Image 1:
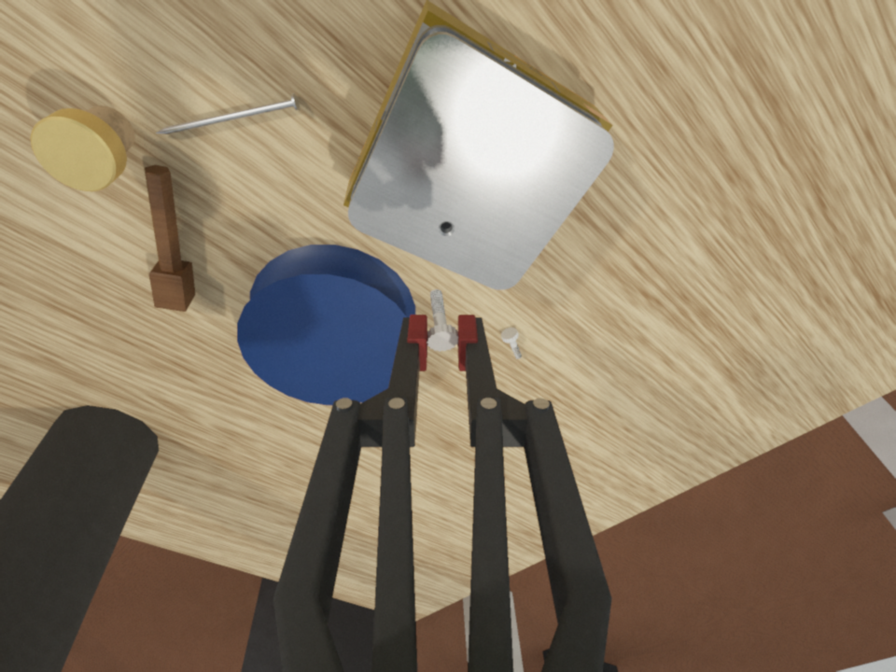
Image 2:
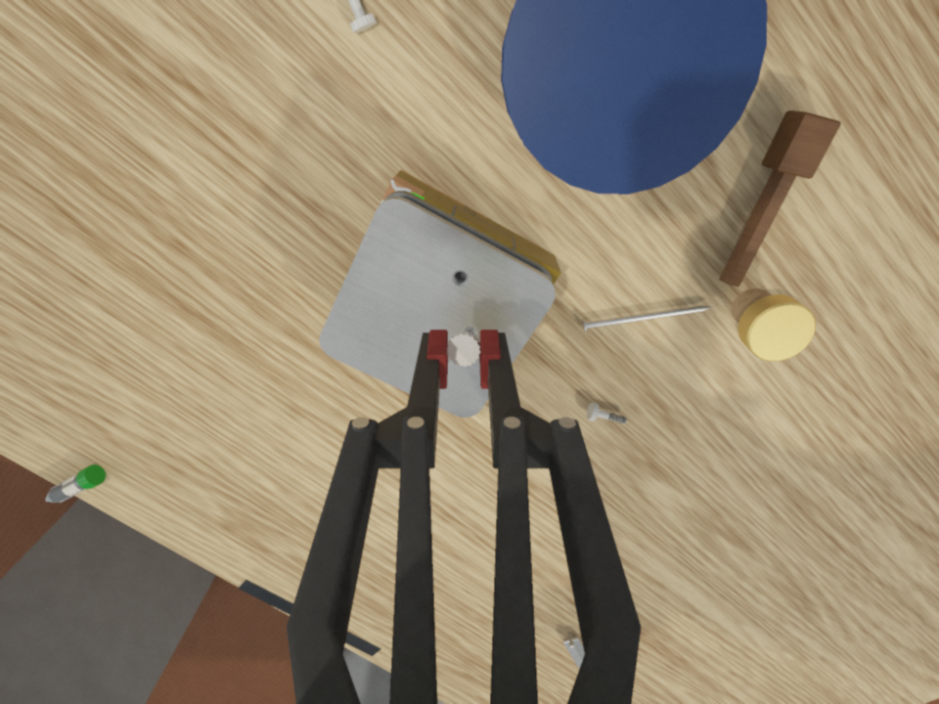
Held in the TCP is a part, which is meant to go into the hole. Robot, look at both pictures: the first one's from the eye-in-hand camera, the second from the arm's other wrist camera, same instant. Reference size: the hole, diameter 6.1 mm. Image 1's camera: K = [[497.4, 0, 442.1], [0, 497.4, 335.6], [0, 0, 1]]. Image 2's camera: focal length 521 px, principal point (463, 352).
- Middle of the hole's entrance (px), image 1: (446, 228)
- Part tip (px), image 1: (436, 293)
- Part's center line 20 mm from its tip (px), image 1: (441, 331)
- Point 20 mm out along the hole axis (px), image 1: (448, 249)
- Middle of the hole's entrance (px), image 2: (460, 278)
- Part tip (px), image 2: (470, 332)
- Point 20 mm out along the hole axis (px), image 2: (457, 293)
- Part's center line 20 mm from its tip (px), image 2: (464, 346)
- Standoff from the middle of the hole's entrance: 56.8 mm
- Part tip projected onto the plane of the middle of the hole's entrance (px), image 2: (474, 282)
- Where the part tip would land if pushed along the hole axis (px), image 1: (432, 225)
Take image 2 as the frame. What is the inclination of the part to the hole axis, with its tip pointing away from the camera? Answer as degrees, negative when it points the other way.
10
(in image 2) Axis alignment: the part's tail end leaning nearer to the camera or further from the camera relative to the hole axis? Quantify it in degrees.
Nearer, 10 degrees
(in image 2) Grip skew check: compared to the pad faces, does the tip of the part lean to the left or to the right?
Right
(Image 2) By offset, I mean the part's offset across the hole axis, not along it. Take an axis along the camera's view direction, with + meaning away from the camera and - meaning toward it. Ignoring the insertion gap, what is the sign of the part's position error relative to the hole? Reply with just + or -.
+
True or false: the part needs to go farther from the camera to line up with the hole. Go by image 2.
False
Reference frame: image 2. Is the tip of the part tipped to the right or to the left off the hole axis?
Right
